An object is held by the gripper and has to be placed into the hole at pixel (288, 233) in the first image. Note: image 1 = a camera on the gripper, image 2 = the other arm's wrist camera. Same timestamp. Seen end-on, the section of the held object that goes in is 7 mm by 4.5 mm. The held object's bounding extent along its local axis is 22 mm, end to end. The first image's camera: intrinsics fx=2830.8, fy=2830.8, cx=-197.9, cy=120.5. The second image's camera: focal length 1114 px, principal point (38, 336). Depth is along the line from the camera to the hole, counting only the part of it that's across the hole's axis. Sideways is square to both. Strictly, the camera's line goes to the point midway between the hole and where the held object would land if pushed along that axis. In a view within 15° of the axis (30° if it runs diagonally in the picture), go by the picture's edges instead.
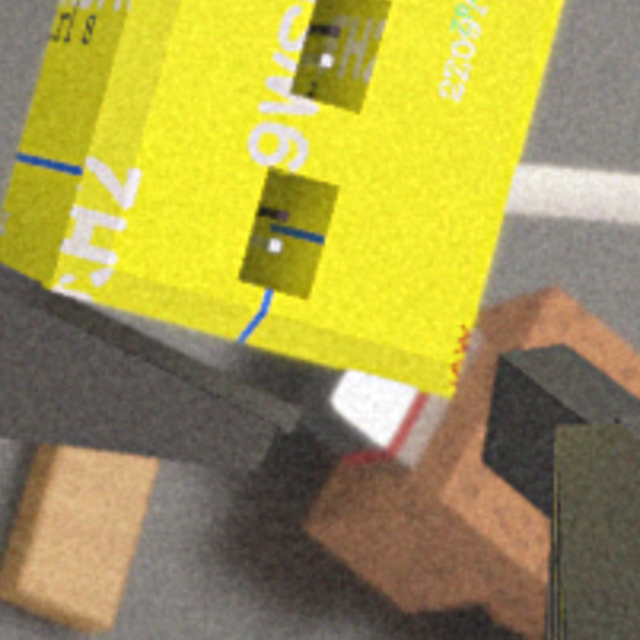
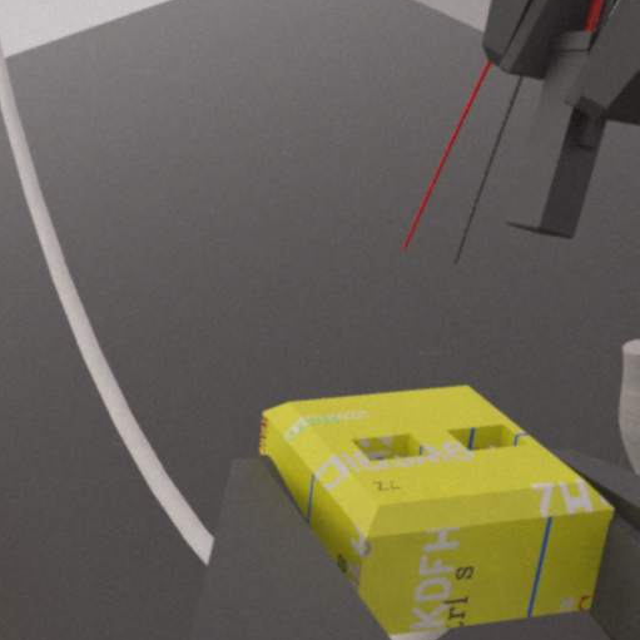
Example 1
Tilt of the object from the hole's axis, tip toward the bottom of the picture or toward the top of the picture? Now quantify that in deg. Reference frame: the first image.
16 degrees up

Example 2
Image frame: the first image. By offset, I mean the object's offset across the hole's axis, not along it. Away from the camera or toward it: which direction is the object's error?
Away from the camera.

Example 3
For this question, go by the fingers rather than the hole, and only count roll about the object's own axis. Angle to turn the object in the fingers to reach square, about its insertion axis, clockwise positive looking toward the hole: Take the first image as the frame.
-5°

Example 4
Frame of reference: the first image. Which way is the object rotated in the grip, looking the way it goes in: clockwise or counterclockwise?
clockwise

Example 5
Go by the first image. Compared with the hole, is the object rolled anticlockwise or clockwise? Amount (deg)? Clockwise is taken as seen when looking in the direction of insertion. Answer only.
19 degrees anticlockwise

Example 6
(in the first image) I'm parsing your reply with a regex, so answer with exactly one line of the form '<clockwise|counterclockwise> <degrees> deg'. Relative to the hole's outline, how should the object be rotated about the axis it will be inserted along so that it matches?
clockwise 19 deg

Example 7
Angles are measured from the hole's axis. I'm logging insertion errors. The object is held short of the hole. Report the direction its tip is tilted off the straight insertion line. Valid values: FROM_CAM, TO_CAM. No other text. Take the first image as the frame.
TO_CAM

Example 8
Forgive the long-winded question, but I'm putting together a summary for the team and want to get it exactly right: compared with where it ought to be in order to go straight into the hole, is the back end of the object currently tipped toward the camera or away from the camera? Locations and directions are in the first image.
Away
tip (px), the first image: (519, 399)
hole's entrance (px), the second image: (486, 437)
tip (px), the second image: (538, 232)
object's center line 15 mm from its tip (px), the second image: (574, 104)
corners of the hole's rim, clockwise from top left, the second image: (445, 430), (503, 424), (528, 444), (469, 451)
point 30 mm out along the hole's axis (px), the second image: (531, 196)
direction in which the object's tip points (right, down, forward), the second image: [-0.22, 0.97, 0.12]
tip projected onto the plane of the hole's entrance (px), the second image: (504, 411)
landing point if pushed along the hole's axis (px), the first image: (341, 342)
